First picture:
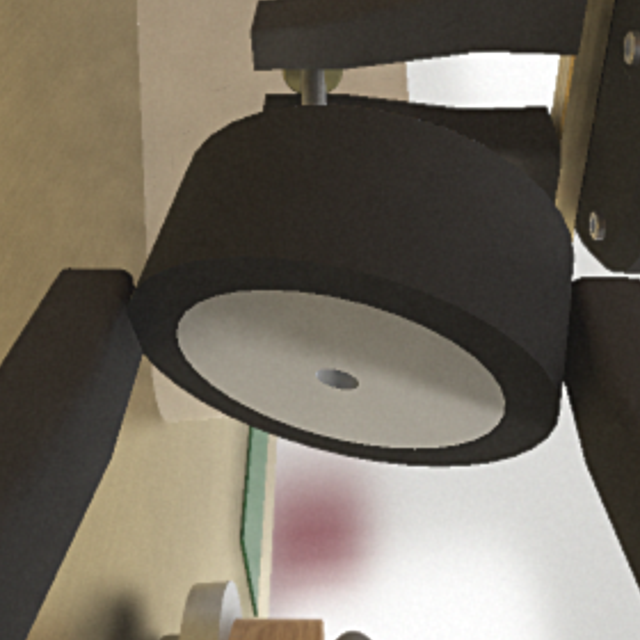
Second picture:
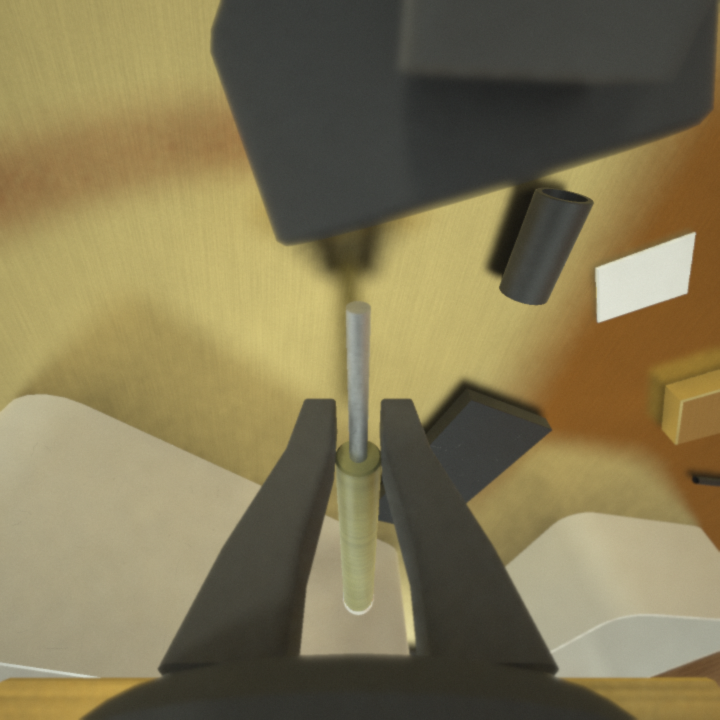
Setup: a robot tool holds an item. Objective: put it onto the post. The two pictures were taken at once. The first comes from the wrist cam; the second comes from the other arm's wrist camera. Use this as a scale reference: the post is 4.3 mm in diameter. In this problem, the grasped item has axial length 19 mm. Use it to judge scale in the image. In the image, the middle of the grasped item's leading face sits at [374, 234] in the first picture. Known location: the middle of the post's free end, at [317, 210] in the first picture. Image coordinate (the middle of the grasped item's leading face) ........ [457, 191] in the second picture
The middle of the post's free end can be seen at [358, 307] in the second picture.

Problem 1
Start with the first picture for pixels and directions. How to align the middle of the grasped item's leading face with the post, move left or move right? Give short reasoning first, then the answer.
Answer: Leading end at [374, 234], post at [317, 210]
Gap along the axis ≈ 20.5 mm
Pushed straight on, it lands at [363, 138]
Its miss has a component of 51.0 px right
Scale that way ≈ 7.11 px/mm
Offset = 51.0 / 7.11 = 7.2 mm
So: left

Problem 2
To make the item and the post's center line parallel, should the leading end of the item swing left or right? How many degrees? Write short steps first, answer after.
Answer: Leading end at [374, 234]
10 mm back along its center line: [355, 307]
If it were straight, that would be at [381, 293]
The difference has a component of 26.4 px left
At about 9.1 px/mm, that's 26.4 / 9.1 = 2.9 mm
Its rear end leans asin(2.9 / 10) = 17° that way, so its leading end points right
So: 17° left

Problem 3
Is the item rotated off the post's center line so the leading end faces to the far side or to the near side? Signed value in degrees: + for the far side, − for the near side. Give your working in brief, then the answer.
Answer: If it were straight, the item would be seen about 40° from end-on
It's seen about 57° from end-on
Its rear end leans 57 - 40 = 17° to the far side, so its leading end points to the near side
So: -17

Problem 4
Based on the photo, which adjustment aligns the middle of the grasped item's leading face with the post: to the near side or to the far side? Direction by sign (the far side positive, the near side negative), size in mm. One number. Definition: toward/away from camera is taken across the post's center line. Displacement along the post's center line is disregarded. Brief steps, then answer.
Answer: The first picture: leading end at [374, 234], post at [317, 210]
The second picture: leading end at [457, 191], post at [358, 307]
Let g be the gap along the axis, d the offset away from the first picture's camera, and s the offset to the right in the first picture
s ≈ 7.2 mm
In the first picture it looks 3.1 mm out along the axis: 0.62 g + 0.78 d - 0.04 s = 3.1
In the second picture it looks 14.1 mm out along the axis: 0.86 g - 0.02 d - 0.51 s = 14.1
Solving: g = 20.4 mm, d = -11.9 mm
So: 11.9
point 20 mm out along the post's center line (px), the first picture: [321, 308]
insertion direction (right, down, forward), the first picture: [-0.06, -0.60, 0.80]
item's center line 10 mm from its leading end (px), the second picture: [441, 99]
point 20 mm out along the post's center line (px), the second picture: [358, 181]
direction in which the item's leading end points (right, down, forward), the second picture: [0.28, 0.89, 0.36]
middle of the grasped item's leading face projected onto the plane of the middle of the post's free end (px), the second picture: [436, 329]

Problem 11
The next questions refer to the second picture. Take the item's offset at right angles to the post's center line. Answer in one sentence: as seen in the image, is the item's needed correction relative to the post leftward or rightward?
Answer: Its needed correction is leftward.

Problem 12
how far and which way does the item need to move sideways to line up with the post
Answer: 13.0 mm left

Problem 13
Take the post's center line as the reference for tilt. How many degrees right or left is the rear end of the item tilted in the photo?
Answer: 18° left.

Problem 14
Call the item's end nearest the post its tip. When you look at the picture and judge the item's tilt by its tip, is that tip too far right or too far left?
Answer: The tip is too far right.
